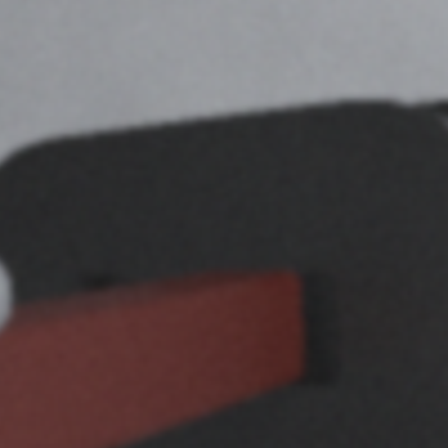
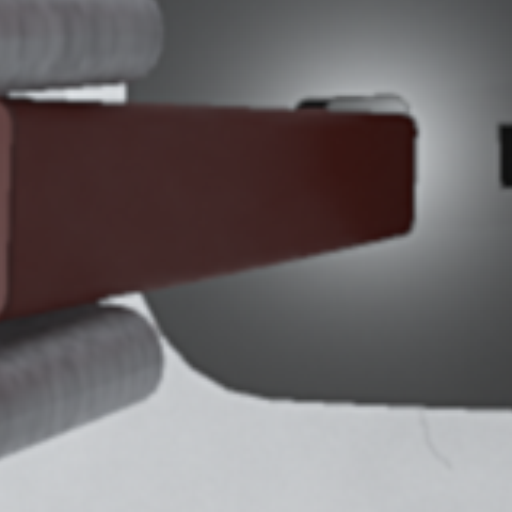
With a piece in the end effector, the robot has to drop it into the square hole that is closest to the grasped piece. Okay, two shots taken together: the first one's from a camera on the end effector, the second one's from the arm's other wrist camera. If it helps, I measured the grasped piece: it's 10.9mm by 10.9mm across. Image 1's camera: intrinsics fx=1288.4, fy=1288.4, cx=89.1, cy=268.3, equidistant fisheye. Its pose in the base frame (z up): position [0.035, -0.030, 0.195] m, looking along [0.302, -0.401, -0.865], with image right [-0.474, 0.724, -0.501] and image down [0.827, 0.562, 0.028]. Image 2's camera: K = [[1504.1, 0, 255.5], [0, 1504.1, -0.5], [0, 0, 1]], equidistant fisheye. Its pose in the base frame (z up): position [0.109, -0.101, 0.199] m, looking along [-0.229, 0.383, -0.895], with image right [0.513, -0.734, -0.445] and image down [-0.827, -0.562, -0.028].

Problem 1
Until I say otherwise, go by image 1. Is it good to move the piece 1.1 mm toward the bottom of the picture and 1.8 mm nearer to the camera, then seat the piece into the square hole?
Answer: No. Tilt the piece's rear end 2 degrees toward the top of the picture and 4 degrees nearer to the camera, pivoting on its tip. Roll it 4 degrees anticlockwise, as seen from its rear end. Then make that move, and slide it straight in.
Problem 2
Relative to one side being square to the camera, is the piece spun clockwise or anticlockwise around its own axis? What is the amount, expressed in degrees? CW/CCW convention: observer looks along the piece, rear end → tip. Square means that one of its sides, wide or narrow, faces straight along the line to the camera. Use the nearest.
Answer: Clockwise, 15 degrees
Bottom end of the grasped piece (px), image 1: (252, 325)
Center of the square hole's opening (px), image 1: (283, 331)
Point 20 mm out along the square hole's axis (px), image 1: (199, 347)
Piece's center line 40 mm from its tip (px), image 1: (9, 390)
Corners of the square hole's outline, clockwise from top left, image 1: (229, 279), (331, 272), (338, 384), (237, 387)
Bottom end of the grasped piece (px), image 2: (358, 173)
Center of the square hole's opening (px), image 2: (351, 160)
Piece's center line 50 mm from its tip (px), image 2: (72, 194)
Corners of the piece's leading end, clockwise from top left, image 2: (302, 109), (420, 112), (415, 238), (298, 231)
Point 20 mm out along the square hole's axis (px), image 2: (252, 178)
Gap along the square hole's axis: 3.3 mm
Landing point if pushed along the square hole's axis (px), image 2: (372, 170)
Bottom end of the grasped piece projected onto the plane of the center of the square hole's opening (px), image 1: (265, 323)
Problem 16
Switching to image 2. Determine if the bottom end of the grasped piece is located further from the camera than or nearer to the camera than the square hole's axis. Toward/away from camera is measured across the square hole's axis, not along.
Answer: Nearer
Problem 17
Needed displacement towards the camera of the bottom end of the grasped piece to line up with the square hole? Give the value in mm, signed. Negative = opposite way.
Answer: -1.8
